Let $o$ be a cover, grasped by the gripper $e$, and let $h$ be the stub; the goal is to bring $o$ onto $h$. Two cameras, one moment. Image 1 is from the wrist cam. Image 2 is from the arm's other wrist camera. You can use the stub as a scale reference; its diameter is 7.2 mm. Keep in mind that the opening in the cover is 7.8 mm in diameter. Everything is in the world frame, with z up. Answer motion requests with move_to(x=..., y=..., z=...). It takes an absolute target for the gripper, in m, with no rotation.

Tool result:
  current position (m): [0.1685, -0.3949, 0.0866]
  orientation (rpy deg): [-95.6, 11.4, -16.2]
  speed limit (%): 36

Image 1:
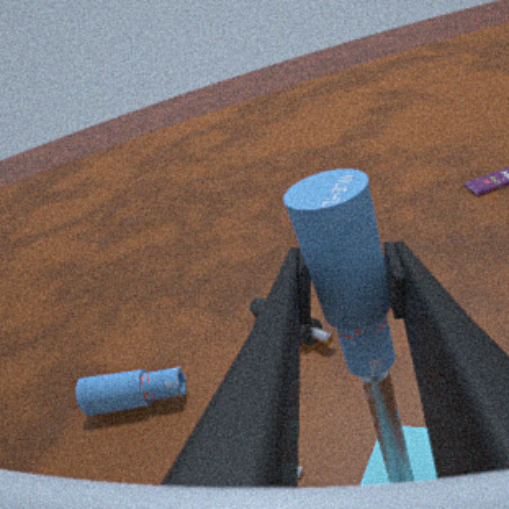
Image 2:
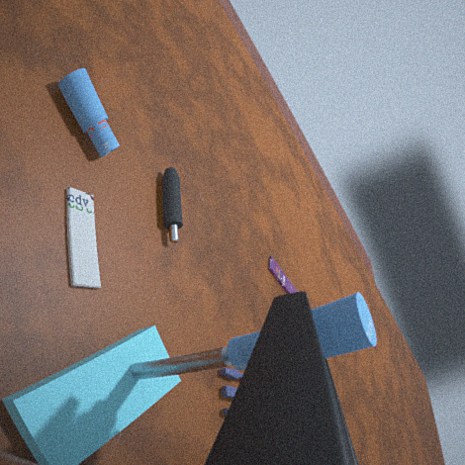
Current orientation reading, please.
[-95.6, 11.4, -16.2]

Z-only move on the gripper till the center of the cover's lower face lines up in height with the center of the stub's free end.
move_to(x=0.1685, y=-0.3949, z=0.0838)

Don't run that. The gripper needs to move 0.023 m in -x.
move_to(x=0.1455, y=-0.3949, z=0.0866)
